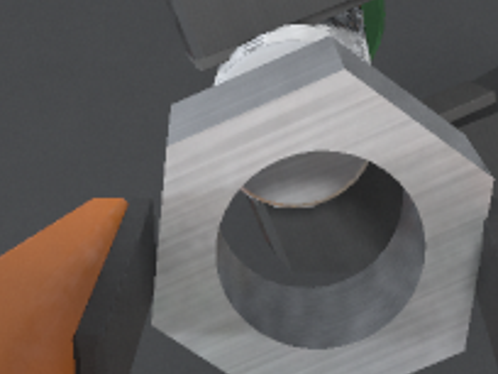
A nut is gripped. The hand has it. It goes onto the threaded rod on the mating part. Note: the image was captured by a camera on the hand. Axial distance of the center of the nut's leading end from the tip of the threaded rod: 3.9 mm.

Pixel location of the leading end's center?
(309, 200)

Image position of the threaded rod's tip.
(292, 127)

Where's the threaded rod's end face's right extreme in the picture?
(373, 130)

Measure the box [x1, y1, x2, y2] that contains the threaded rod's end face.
[212, 47, 373, 204]

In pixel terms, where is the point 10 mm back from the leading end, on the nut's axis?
(317, 237)

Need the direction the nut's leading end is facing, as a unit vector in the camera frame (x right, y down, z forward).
[-0.07, -0.35, 0.93]

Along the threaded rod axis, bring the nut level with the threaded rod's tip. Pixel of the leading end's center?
(309, 187)

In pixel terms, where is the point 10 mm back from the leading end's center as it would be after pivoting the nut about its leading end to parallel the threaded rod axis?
(308, 237)

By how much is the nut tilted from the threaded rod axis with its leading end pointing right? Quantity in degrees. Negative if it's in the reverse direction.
-4

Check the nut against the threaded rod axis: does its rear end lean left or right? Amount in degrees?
right, 4°

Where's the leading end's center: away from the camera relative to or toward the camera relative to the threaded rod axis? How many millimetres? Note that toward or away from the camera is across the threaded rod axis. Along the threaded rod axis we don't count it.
away, 5.5 mm

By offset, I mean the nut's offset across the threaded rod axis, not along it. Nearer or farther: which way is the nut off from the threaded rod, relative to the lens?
Farther

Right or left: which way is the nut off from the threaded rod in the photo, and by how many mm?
Right, 1.7 mm
